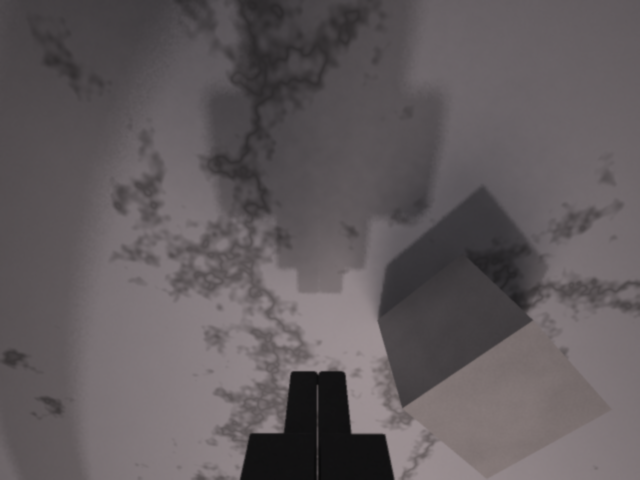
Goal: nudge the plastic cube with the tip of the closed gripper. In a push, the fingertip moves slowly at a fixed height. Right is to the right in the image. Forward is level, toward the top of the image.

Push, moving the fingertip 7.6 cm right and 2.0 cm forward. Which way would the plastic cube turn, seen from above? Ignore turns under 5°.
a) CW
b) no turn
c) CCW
a
